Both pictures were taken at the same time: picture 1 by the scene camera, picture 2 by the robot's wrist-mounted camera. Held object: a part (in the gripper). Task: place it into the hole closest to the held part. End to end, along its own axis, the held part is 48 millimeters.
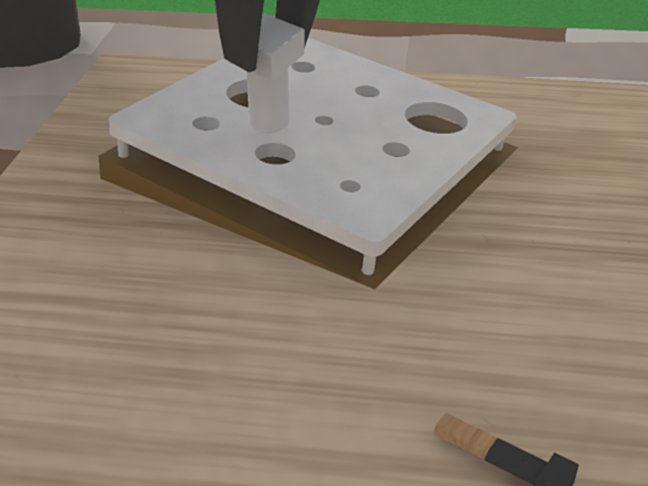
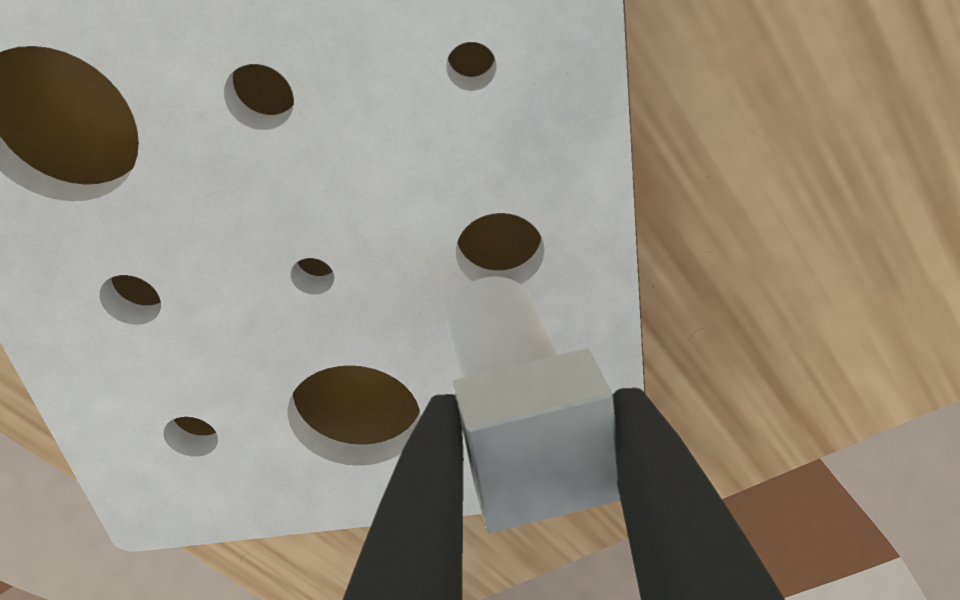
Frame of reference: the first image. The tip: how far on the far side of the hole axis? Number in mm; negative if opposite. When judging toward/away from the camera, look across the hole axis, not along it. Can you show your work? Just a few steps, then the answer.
The first image: tip at [269, 122], hole at [275, 153]
The second image: tip at [488, 311], hole at [500, 252]
Let g be the gap along the axis, d the offset away from the first image's camera, and s the offset to the right in the first image
s ≈ -3.2 mm
In the first image it looks 13.7 mm out along the axis: 0.85 g + 0.53 d = 13.7
In the second image it looks -3.1 mm across the axis (right is positive): -0.77 d - 0.63 s = -3.1
Solving: g = 12.0 mm, d = 6.6 mm
Answer: 6.6
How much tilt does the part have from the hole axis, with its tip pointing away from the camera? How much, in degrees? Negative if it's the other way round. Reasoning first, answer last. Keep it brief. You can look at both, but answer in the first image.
If it were straight, the part would be seen about 60° from end-on
It's seen about 51° from end-on
Its tail end leans 60 - 51 = 9° nearer to the camera, so its tip points further from the camera
Answer: 9
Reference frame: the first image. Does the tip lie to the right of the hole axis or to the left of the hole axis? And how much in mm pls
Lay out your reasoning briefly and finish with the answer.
Tip at [269, 122], hole at [275, 153]
Gap along the axis ≈ 12.1 mm
Pushed straight in, it lands at [268, 145]
Its miss has a component of 7.0 px to the left
Scale that way ≈ 2.19 px/mm
Offset = 7.0 / 2.19 = 3.2 mm
Answer: 3.2 mm left
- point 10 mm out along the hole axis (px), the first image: [276, 134]
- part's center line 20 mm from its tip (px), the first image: [268, 86]
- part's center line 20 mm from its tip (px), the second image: [510, 367]
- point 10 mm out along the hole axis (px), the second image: [501, 277]
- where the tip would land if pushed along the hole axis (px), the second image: [487, 279]
